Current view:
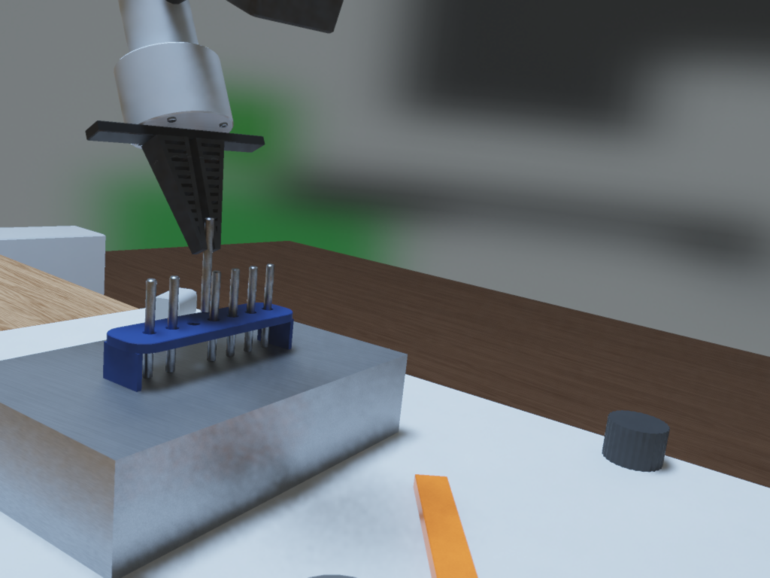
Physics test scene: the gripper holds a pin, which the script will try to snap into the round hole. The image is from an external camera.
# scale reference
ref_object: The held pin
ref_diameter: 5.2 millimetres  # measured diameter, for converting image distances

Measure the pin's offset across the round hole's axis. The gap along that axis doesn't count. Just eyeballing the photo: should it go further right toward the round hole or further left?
It should go further left.
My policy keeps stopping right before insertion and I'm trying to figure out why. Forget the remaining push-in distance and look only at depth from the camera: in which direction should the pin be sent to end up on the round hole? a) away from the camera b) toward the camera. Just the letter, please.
b
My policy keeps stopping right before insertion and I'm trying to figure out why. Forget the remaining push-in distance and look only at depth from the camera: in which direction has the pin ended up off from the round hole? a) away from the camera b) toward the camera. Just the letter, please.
a
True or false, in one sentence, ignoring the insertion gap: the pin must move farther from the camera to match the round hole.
False, it must not move farther from the camera.
